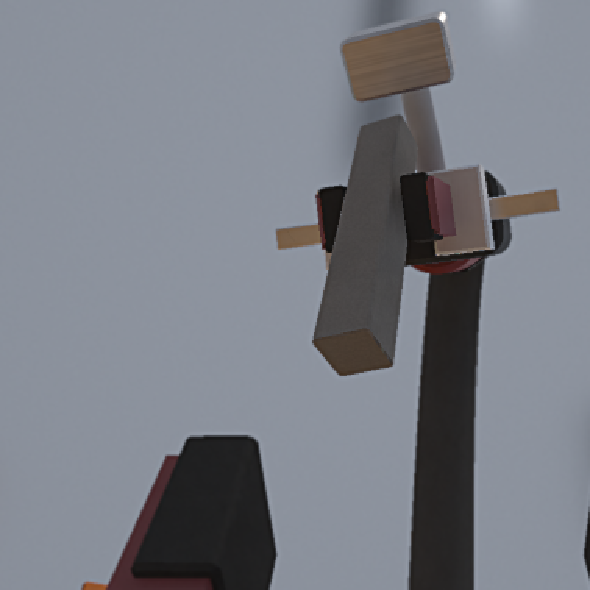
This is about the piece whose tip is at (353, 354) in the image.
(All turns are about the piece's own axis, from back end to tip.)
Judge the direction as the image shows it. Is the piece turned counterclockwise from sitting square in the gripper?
yes
